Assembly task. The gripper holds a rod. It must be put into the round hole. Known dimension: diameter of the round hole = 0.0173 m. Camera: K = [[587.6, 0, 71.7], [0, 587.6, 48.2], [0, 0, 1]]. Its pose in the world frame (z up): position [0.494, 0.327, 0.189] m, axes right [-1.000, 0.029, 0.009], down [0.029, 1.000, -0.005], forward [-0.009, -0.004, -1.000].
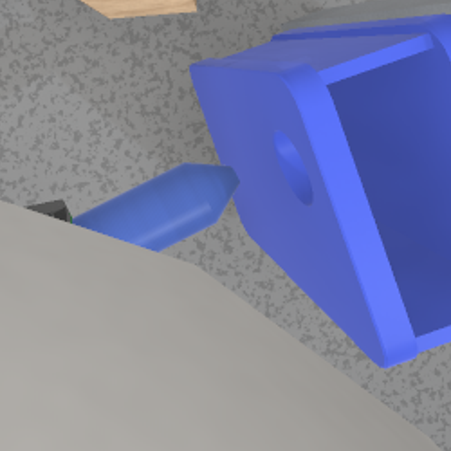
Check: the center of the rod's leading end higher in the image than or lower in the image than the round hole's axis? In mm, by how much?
higher, 3 mm
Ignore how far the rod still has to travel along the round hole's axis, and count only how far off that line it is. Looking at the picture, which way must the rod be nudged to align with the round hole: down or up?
Down
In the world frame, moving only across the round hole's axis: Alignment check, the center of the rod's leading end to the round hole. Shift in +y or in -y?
-y
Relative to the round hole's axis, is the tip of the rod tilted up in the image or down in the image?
up
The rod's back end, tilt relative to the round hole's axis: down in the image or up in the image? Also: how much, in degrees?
down, 7 deg
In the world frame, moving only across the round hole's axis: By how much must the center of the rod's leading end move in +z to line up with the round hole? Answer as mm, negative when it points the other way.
17
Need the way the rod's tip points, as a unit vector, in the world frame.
[-0.91, -0.42, 0.01]
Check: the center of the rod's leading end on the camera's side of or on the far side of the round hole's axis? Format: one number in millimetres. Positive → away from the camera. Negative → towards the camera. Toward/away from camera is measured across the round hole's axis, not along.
17
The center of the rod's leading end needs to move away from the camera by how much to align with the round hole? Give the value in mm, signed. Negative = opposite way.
-17
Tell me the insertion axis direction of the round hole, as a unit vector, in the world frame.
[-0.95, -0.30, 0.00]
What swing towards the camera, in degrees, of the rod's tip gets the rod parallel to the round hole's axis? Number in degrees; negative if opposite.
-3
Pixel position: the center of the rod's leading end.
[235, 174]
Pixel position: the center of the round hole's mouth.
[292, 167]
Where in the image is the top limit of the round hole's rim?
[275, 130]
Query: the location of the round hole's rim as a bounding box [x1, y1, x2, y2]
[273, 129, 313, 206]
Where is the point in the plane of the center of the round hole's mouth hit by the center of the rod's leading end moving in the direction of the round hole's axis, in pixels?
[268, 162]
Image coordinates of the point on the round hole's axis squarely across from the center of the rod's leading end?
[253, 180]
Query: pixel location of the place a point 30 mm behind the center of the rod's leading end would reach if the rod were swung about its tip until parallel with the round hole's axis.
[120, 214]
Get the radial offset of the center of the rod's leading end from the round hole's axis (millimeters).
17 mm
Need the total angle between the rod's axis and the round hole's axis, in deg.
8 deg
